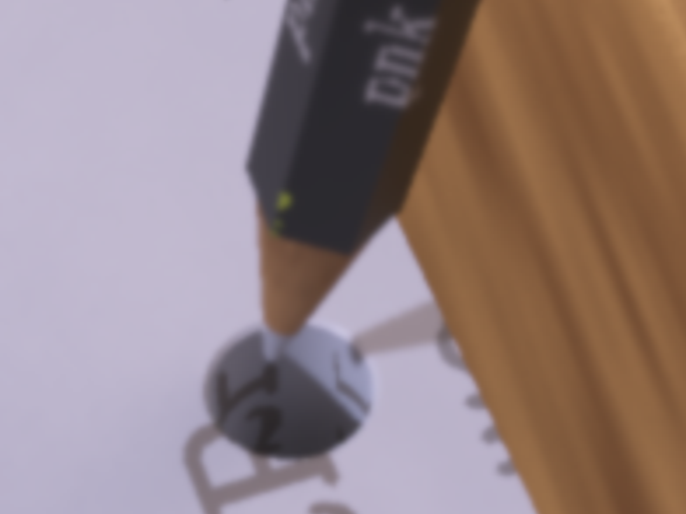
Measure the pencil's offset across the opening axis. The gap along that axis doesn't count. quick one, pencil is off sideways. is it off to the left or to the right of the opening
to the left

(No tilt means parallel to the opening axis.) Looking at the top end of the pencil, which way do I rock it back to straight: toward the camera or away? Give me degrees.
Away from the camera, 6°

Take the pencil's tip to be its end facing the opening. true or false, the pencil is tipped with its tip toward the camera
false

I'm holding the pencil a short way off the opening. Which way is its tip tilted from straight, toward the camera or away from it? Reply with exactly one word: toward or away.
away

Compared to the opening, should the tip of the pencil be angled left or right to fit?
Right.

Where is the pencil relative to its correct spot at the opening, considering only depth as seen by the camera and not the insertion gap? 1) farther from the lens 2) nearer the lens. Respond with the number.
1

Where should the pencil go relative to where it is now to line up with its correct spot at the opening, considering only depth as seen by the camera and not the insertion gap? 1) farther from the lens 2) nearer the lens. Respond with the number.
2
